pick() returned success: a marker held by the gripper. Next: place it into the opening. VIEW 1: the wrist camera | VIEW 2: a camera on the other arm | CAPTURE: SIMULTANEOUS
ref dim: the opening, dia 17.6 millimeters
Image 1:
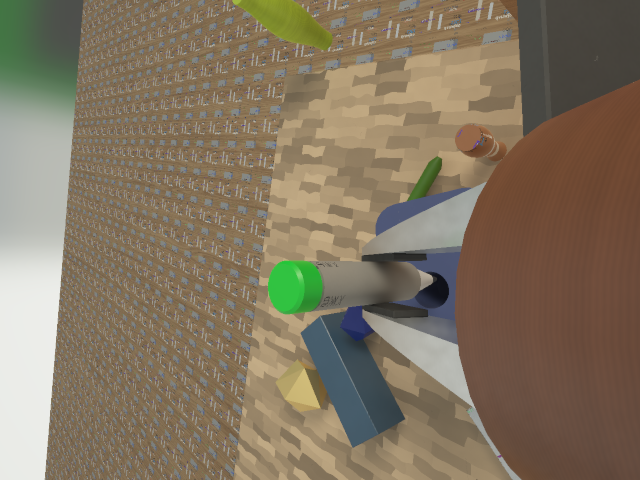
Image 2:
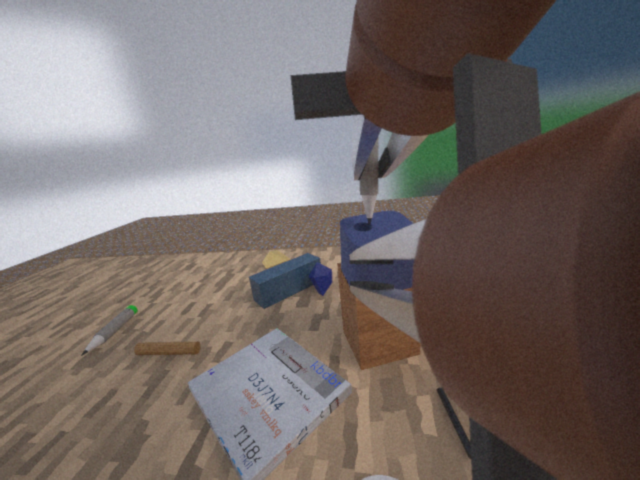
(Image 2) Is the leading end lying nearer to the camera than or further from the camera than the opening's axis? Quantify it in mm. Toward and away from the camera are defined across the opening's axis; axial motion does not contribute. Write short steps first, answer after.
Image 2: leading end at (369, 224), opening at (362, 226)
Image 1: leading end at (435, 279), opening at (430, 290)
Let g be the gap along the axis, d the offset away from image 2's camera, and s the offset to the right in image 2
s ≈ 6.0 mm
In image 2 it looks 1.8 mm out along the axis: 0.88 g + 0.47 d - 0.01 s = 1.8
In image 1 it looks -3.3 mm out along the axis: 0.3 g + 0.86 d - 0.4 s = -3.3
Solving: g = 3.3 mm, d = -2.2 mm
=> 2.2 mm nearer

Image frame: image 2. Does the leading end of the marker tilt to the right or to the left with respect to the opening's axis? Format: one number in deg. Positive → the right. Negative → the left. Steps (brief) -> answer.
Leading end at (369, 224)
50 mm back along its center line: (368, 167)
If it were straight, that would be at (371, 169)
The difference has a component of 2.7 px to the left
At about 1.24 px/mm, that's 2.7 / 1.24 = 2.2 mm
Its back end leans asin(2.2 / 50) = 3° that way, so its leading end points to the right
=> 3

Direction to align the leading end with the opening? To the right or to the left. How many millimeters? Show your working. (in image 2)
Leading end at (369, 224), opening at (362, 226)
Gap along the axis ≈ 3.2 mm
Pushed straight in, it lands at (369, 228)
Its miss has a component of 6.7 px to the right
Scale that way ≈ 1.12 px/mm
Offset = 6.7 / 1.12 = 6.0 mm
=> 6.0 mm left

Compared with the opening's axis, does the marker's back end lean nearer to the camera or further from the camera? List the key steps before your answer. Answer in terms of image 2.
If it were straight, the marker would be seen about 62° from end-on
It's seen about 72° from end-on
Its back end leans 72 - 62 = 10° further from the camera, so its leading end points nearer to the camera
=> further
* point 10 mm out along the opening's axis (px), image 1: (423, 291)
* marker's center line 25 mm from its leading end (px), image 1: (407, 280)
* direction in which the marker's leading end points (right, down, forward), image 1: [0.68, 0.06, 0.73]
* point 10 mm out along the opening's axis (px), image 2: (363, 216)
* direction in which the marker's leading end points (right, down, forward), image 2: [0.08, 0.93, 0.35]
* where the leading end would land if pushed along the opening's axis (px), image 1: (437, 278)

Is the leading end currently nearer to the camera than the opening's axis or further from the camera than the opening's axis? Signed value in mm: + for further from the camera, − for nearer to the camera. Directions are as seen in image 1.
-4.3

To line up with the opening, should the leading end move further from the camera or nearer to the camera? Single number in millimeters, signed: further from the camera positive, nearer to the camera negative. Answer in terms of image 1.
4.3
